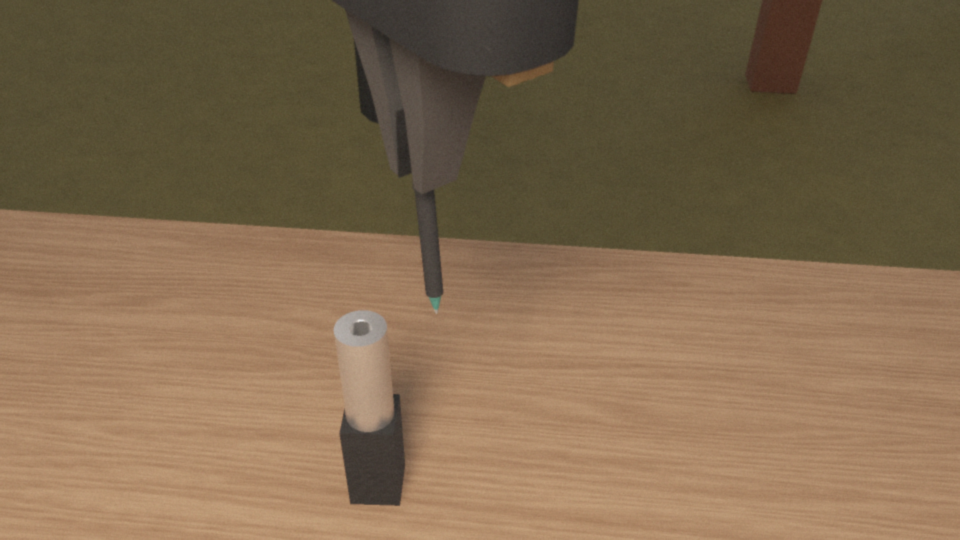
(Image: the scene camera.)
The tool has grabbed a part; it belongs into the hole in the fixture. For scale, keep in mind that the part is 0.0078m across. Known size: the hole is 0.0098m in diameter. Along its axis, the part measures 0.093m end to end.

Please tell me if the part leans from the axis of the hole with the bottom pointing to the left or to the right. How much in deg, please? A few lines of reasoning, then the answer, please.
Bottom at (436, 313)
50 mm back along its center line: (427, 218)
If it were straight, that would be at (433, 221)
The difference has a component of 5.7 px to the left
At about 2.46 px/mm, that's 5.7 / 2.46 = 2.3 mm
Its top leans asin(2.3 / 50) = 3° that way, so its bottom points to the right
=> right, 3 degrees
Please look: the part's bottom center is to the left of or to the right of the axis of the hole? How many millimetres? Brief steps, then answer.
Bottom at (436, 313), hole at (360, 328)
Gap along the axis ≈ 7.4 mm
Pushed straight in, it lands at (437, 325)
Its miss has a component of 76.6 px to the right
Scale that way ≈ 2.24 px/mm
Offset = 76.6 / 2.24 = 34.2 mm
=> right, 34.2 mm
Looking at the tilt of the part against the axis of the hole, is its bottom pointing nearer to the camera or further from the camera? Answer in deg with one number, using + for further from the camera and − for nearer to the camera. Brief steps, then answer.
If it were straight, the part would be seen about 48° from end-on
It's seen about 51° from end-on
Its top leans 51 - 48 = 3° further from the camera, so its bottom points nearer to the camera
=> -3
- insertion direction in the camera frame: [-0.01, 0.78, 0.63]
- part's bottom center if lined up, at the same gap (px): (359, 315)
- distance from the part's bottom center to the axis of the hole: 34.3 mm
